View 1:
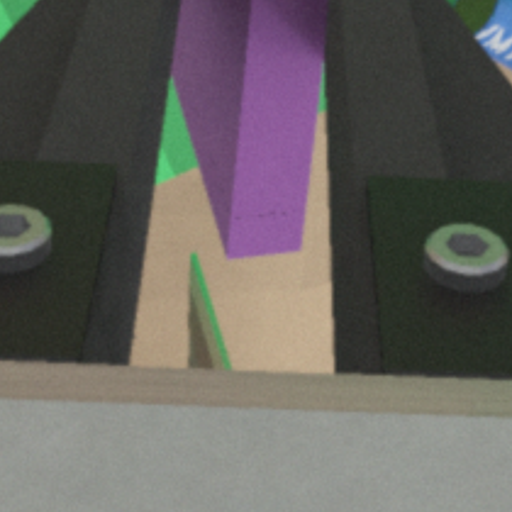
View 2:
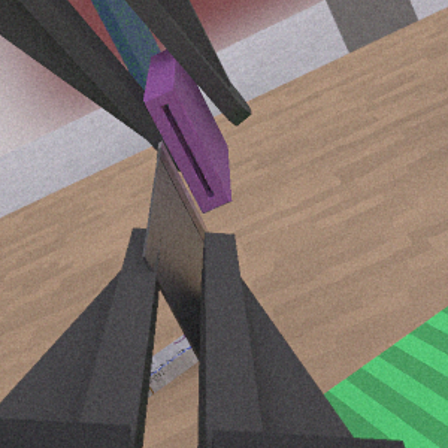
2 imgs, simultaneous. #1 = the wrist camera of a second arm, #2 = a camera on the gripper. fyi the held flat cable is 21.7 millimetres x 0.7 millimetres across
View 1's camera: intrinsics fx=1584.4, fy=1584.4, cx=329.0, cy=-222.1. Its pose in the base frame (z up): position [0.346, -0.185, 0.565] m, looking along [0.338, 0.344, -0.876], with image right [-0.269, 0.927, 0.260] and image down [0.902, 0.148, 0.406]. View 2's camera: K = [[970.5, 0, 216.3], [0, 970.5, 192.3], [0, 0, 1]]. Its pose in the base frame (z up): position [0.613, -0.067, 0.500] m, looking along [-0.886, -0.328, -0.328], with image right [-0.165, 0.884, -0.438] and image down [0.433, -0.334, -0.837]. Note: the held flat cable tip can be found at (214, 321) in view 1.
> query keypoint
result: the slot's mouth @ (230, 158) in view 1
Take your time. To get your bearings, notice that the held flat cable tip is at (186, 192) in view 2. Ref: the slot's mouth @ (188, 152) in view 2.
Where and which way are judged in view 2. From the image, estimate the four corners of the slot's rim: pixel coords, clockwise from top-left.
(161, 107), (167, 105), (214, 196), (209, 198)
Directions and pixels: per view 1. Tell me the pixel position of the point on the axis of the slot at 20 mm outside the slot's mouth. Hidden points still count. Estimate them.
(215, 315)
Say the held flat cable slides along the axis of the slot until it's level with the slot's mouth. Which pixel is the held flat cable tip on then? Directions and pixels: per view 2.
(187, 153)
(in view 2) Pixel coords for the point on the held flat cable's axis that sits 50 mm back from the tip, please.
(181, 310)
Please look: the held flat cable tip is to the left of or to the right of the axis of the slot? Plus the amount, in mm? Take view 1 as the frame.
left, 0.1 mm
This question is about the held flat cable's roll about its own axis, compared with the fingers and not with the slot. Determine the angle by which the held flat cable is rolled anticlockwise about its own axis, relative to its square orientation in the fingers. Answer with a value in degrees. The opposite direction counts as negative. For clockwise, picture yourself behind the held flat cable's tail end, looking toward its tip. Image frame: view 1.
+29
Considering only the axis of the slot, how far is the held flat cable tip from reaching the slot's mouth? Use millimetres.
20.7 mm
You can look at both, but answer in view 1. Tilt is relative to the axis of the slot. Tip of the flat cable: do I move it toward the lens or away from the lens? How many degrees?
Toward the lens, 3°
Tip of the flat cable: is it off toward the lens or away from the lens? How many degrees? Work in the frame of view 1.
Away from the lens, 3°
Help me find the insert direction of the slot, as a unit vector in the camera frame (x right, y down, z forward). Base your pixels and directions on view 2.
[-0.01, -0.39, 0.92]
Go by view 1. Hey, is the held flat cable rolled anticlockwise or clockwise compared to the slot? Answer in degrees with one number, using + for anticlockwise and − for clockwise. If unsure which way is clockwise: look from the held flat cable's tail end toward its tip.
0
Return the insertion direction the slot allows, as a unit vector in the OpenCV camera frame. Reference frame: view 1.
[0.10, -0.90, -0.42]
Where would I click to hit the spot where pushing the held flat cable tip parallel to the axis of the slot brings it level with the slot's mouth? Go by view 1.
(229, 158)
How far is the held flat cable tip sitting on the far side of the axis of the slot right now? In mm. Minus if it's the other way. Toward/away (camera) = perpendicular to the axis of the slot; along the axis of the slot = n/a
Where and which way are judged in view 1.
0.0
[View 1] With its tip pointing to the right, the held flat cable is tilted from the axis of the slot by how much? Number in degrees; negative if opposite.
-3
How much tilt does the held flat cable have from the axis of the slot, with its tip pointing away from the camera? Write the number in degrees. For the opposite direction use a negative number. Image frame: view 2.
+4
